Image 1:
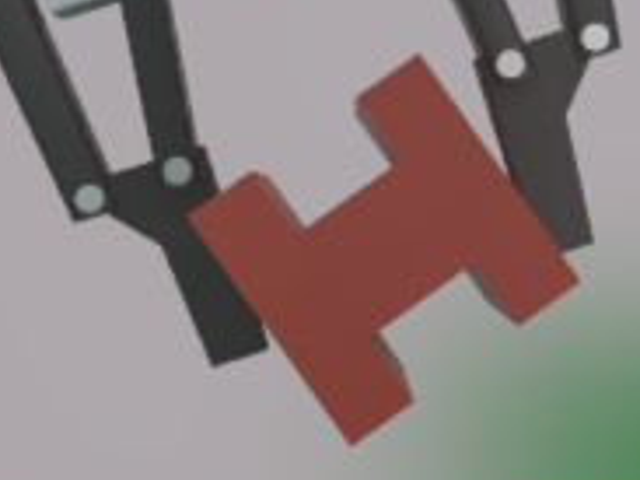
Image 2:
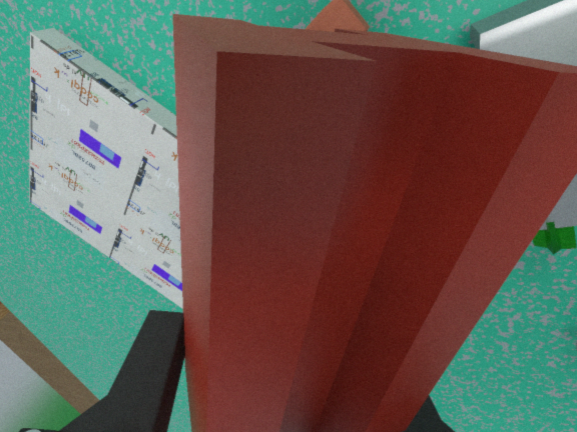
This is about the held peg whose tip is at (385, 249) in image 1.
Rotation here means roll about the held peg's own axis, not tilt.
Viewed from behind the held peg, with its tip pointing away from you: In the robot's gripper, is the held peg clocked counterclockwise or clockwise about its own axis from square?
clockwise
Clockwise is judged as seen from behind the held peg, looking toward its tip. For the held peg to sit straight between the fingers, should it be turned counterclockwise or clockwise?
counterclockwise
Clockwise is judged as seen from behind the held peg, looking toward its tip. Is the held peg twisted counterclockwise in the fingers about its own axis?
no
